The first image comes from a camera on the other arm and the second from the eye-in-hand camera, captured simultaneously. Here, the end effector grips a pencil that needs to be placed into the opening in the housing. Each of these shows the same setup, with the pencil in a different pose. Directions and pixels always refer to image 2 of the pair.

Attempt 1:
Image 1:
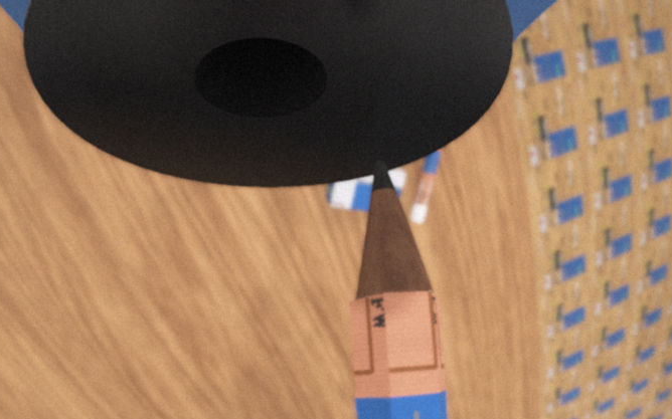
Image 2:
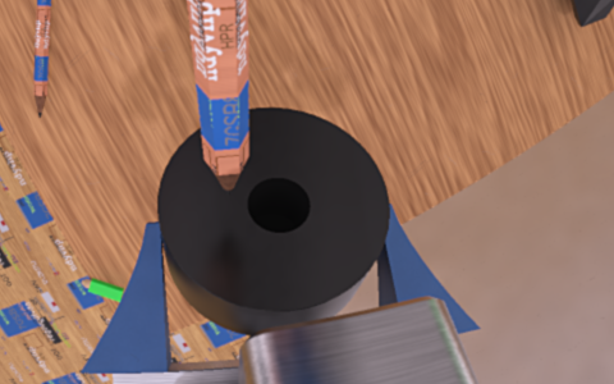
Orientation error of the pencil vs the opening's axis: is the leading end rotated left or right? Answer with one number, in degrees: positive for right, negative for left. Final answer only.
3
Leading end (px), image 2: [228, 192]
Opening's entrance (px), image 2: [279, 204]
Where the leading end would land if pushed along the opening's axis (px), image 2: [227, 215]
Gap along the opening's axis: 13 mm

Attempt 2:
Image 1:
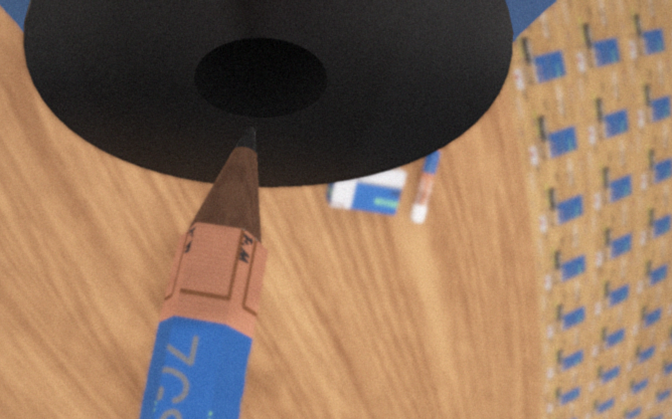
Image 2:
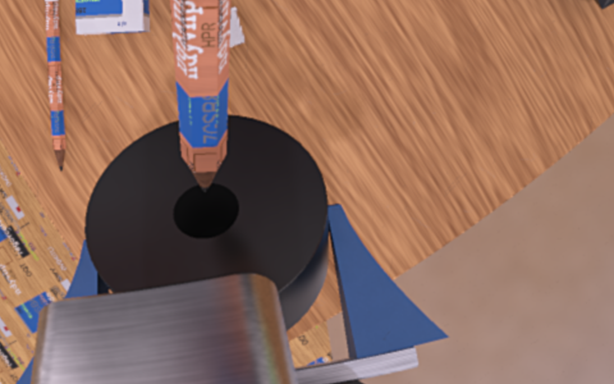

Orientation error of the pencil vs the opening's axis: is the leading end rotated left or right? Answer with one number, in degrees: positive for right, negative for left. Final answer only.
-8
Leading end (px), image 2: [205, 190]
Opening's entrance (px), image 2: [205, 210]
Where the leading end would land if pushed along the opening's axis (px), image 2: [209, 203]
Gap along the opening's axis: 7 mm

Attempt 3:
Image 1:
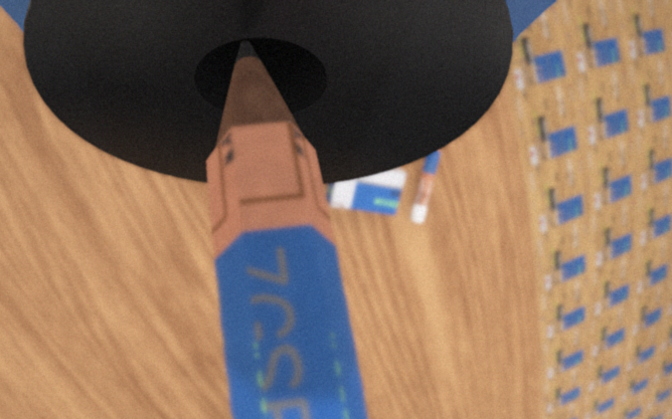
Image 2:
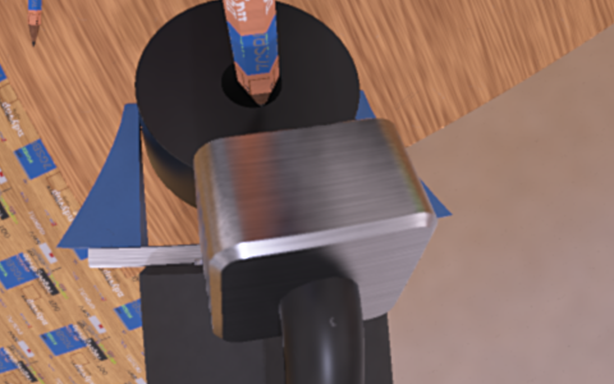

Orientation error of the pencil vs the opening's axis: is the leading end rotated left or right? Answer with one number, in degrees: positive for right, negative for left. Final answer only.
6
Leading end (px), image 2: [261, 105]
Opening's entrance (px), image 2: [251, 82]
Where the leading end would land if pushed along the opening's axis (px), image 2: [261, 107]
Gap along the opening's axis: 1 mm

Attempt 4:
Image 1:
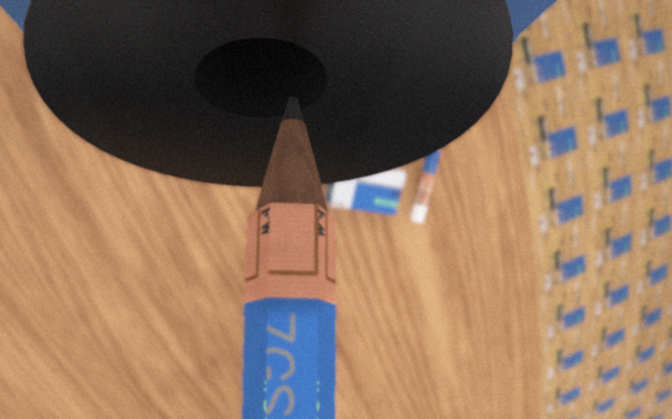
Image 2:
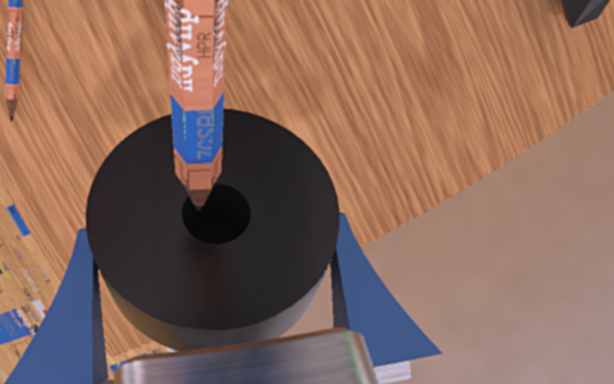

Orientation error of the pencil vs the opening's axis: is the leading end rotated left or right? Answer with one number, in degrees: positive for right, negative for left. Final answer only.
-1
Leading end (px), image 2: [199, 209]
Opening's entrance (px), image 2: [216, 213]
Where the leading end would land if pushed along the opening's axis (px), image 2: [199, 213]
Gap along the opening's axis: 3 mm
